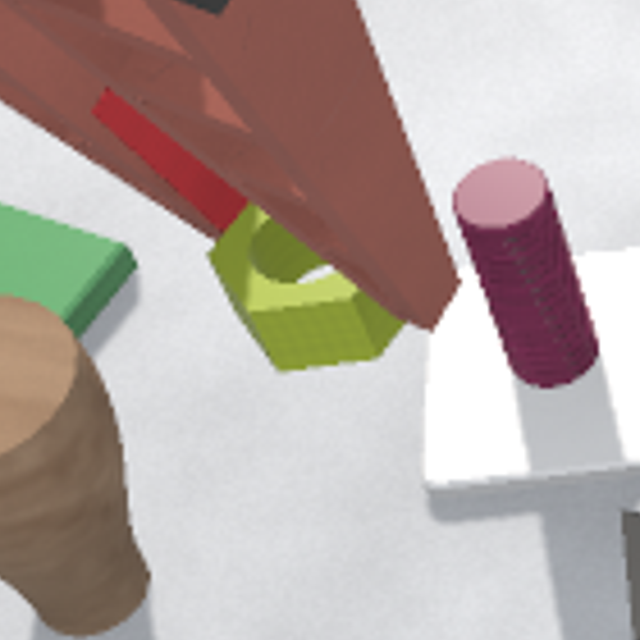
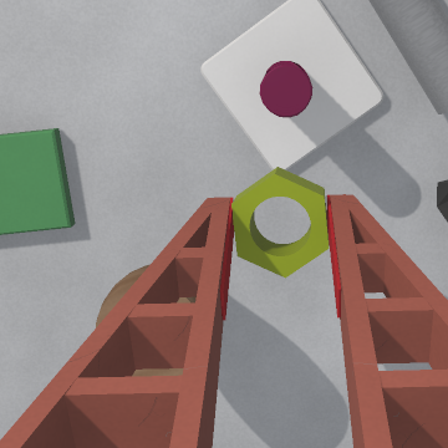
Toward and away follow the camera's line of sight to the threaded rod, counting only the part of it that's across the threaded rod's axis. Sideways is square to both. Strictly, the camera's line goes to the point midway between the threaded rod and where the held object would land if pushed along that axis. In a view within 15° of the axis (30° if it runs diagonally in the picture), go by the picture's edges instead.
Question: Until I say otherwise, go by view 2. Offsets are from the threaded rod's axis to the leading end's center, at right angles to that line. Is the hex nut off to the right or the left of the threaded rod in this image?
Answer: The left
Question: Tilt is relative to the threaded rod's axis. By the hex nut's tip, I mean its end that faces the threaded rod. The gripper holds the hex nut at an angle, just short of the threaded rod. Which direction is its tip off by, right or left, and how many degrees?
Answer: Right, 3.1 degrees
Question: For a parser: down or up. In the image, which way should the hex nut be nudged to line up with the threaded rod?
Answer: up
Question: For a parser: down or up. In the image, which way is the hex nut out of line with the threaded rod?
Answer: down
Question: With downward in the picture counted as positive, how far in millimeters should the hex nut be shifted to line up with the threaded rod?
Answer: -27 mm
